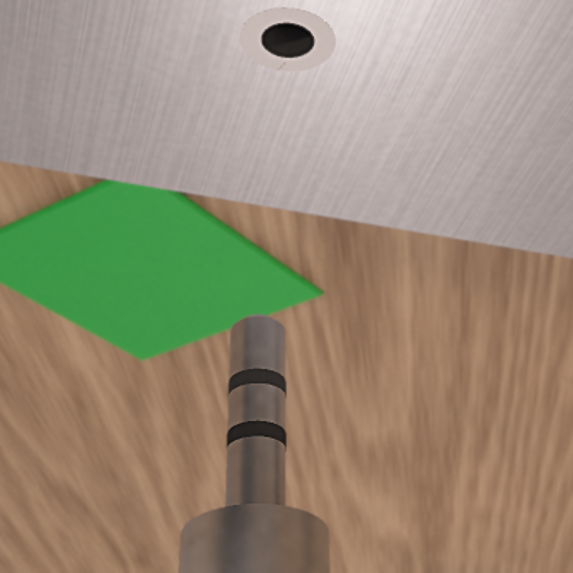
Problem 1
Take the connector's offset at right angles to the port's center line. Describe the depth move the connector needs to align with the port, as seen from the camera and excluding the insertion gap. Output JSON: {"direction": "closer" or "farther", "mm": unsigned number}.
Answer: {"direction": "closer", "mm": 2}
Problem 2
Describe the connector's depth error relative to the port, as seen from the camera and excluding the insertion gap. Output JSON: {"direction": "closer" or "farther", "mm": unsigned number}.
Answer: {"direction": "farther", "mm": 2}
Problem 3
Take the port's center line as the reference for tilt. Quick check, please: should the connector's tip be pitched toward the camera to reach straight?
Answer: Yes
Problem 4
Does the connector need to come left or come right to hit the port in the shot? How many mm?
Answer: Right, 1 mm
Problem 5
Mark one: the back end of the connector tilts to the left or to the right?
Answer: right
